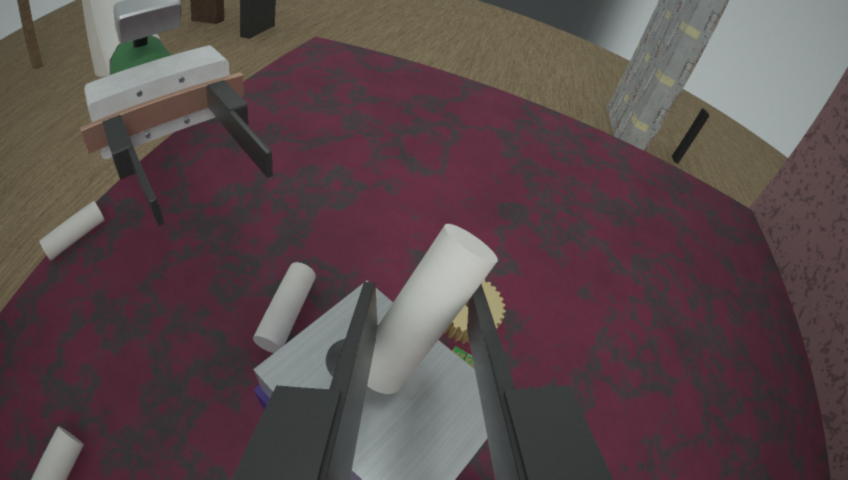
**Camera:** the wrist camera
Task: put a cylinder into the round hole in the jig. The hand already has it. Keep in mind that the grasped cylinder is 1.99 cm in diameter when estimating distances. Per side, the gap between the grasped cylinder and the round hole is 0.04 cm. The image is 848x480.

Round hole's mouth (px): (351, 361)
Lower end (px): (378, 373)
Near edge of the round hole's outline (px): (346, 384)
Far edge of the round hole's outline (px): (356, 338)
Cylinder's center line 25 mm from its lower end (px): (412, 326)
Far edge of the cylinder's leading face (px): (377, 355)
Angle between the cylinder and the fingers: 87 degrees
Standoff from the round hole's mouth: 7 mm
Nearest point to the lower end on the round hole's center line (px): (352, 353)
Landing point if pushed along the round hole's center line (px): (376, 379)
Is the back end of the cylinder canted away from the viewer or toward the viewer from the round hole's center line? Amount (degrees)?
27 degrees away
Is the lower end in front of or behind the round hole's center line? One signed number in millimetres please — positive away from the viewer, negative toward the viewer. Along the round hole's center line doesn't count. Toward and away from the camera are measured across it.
-6
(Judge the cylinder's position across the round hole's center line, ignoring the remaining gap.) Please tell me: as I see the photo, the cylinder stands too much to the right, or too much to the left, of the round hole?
Too much to the right
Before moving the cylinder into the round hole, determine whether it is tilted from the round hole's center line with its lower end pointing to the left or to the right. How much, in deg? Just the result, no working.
18 degrees left
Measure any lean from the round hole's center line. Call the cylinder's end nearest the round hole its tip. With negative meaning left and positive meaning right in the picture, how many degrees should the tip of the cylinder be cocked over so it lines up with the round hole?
18°
